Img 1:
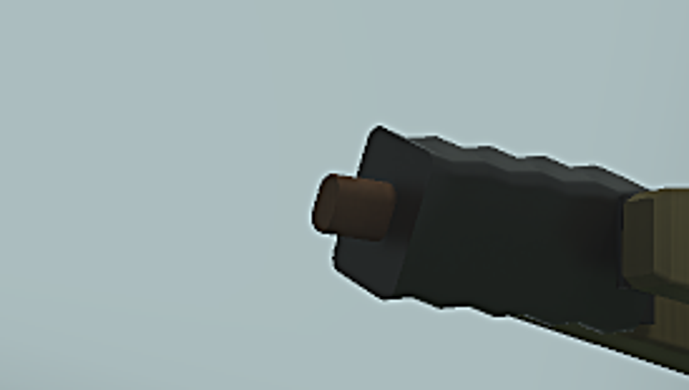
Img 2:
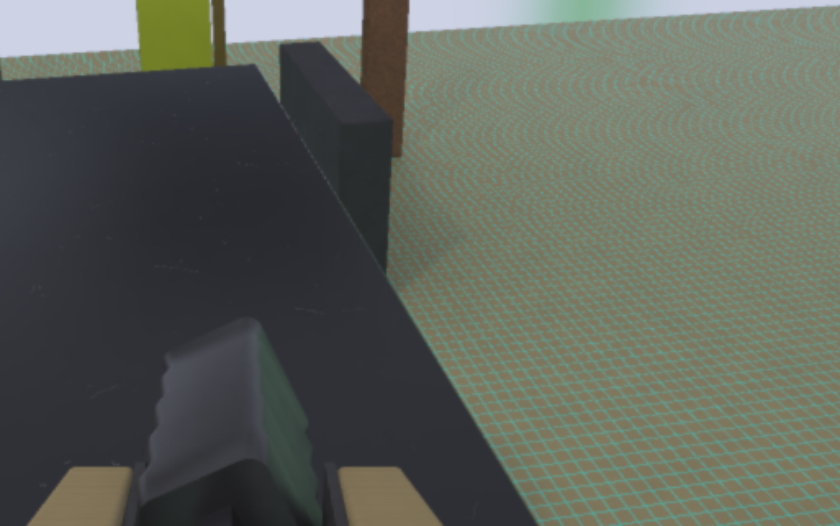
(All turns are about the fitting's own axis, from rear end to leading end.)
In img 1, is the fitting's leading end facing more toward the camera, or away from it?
toward
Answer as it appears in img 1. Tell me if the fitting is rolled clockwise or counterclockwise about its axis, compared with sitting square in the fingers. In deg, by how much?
clockwise, 26°
